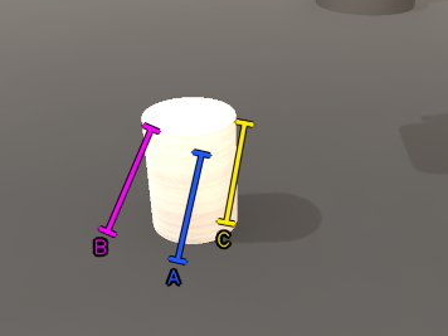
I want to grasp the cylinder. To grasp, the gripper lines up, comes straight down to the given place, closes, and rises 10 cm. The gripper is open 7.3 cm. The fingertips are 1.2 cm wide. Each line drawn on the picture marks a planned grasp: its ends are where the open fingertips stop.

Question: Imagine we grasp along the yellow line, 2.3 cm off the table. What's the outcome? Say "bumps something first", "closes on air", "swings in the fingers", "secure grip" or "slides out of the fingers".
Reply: slides out of the fingers
